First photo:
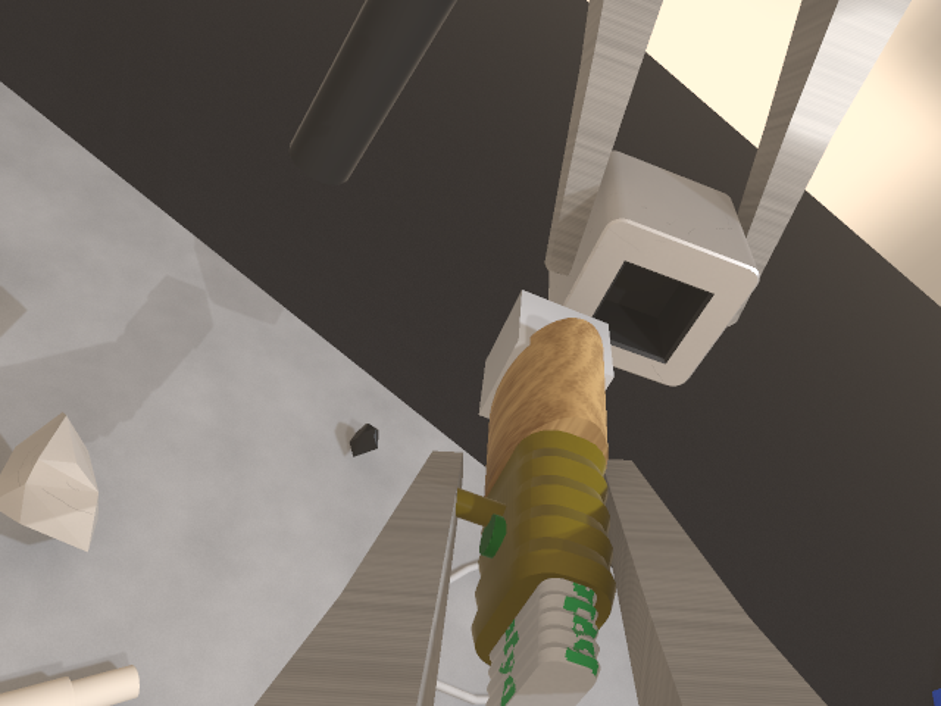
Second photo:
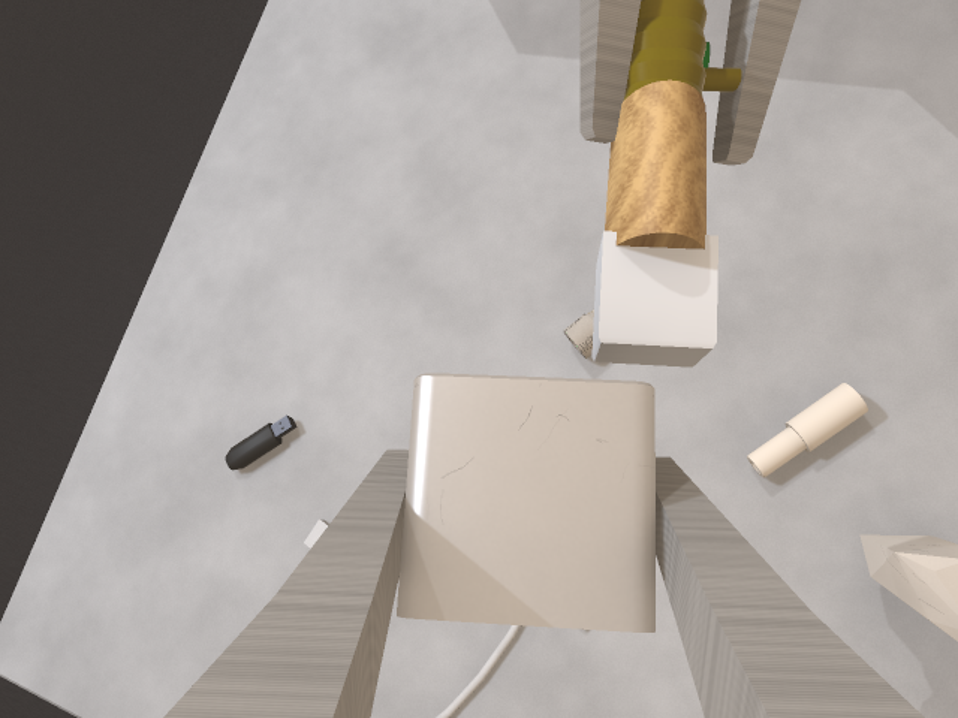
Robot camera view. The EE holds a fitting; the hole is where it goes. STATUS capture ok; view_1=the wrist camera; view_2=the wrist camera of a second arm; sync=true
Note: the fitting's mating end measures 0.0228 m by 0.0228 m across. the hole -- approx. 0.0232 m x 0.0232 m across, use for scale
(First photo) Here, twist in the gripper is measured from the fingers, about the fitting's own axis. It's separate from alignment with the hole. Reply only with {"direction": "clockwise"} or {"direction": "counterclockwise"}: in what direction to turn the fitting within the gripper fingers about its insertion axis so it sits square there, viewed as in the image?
{"direction": "counterclockwise"}
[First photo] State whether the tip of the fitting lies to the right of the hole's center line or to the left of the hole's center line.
left
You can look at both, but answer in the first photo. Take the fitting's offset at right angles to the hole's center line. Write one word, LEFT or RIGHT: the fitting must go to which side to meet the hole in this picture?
RIGHT
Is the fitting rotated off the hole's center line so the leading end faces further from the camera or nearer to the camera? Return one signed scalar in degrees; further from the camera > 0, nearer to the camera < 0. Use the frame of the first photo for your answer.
+4.1
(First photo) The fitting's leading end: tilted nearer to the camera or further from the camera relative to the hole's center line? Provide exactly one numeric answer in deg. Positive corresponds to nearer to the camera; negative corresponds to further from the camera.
-4.1
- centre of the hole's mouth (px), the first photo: (646, 314)
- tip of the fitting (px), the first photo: (545, 340)
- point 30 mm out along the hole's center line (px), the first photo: (657, 390)
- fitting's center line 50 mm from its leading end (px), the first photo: (543, 480)
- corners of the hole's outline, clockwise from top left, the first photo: (626, 264), (709, 295), (664, 360), (586, 333)
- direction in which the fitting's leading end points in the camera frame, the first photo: [0.09, -0.56, 0.82]
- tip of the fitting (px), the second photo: (649, 355)
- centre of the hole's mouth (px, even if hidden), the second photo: (532, 401)
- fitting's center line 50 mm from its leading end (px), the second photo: (656, 134)
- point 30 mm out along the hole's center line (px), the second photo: (538, 258)
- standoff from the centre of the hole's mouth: 13 mm
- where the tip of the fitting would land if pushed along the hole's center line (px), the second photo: (649, 415)
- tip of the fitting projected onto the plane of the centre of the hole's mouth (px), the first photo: (546, 311)
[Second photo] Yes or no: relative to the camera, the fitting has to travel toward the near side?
Yes
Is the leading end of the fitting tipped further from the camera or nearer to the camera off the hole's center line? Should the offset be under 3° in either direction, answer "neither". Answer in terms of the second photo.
further
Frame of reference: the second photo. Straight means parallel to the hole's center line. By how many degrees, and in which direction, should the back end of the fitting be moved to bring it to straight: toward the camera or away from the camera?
3.9°, away from the camera
